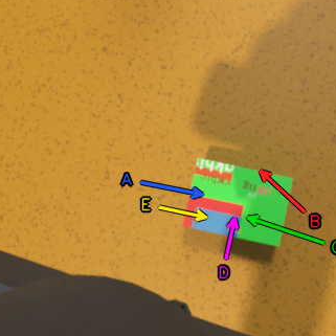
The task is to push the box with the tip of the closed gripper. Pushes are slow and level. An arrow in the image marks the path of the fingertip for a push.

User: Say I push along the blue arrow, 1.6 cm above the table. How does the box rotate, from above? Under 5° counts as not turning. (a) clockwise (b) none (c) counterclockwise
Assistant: b
